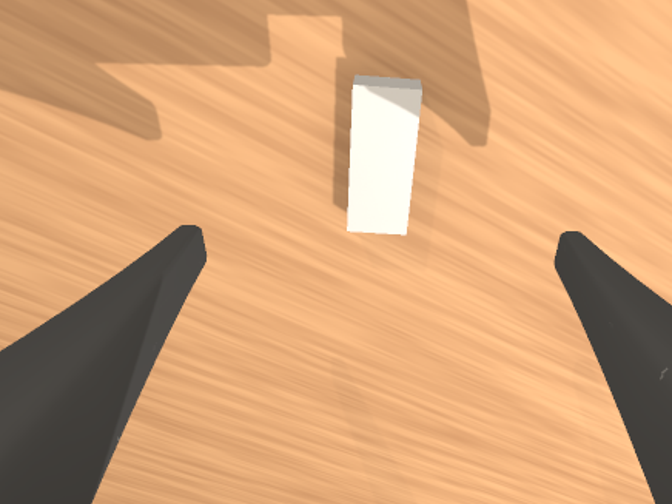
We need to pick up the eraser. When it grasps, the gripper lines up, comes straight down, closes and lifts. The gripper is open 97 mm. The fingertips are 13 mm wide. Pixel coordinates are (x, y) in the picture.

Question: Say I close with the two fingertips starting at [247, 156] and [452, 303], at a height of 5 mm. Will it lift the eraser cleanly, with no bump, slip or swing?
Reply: No
